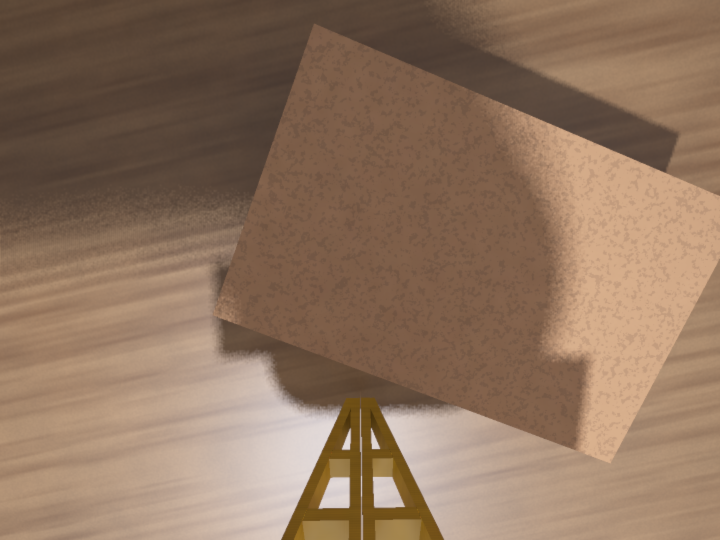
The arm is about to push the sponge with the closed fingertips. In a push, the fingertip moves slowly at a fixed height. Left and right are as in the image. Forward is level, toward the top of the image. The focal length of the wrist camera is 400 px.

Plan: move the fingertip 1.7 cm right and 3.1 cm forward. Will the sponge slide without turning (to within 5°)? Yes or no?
Yes

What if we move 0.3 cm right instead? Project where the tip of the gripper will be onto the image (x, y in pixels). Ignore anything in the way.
(369, 406)

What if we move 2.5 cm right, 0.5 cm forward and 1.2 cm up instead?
(450, 410)

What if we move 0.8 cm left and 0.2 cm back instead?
(334, 410)
